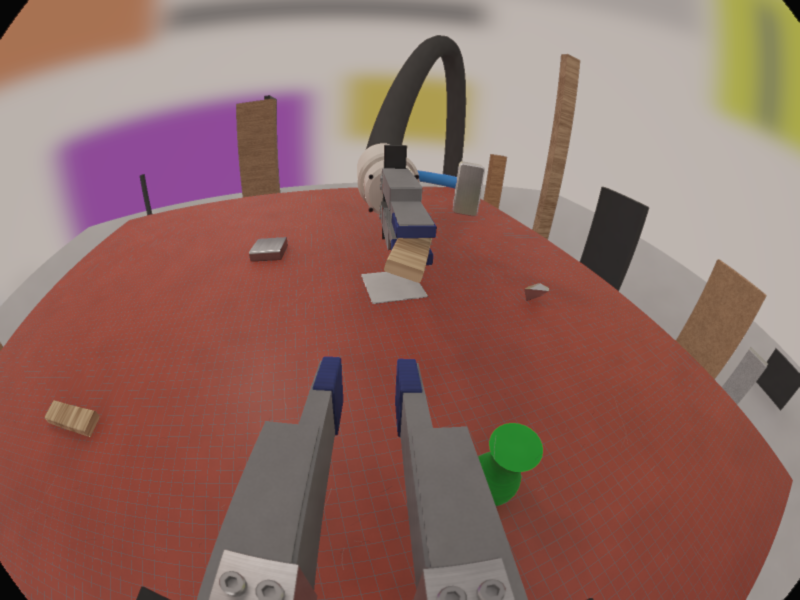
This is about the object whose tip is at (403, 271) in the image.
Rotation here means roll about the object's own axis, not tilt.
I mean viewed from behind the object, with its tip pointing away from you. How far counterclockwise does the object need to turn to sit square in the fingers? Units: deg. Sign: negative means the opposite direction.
-13

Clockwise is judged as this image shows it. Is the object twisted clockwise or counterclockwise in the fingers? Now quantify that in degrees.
13° clockwise

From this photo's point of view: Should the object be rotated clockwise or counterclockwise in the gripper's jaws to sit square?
counterclockwise

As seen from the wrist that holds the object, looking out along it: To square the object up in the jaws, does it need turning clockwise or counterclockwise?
clockwise
